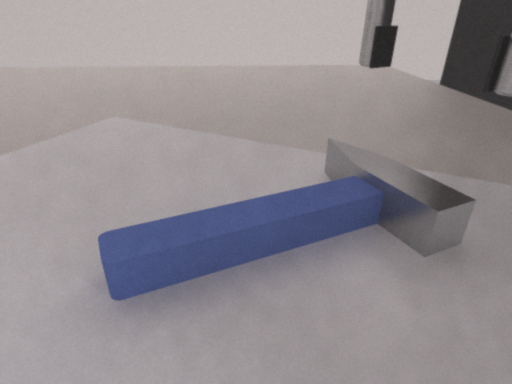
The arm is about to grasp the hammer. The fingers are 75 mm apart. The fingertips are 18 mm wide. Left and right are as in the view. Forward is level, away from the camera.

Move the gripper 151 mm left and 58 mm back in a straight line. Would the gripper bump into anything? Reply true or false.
false
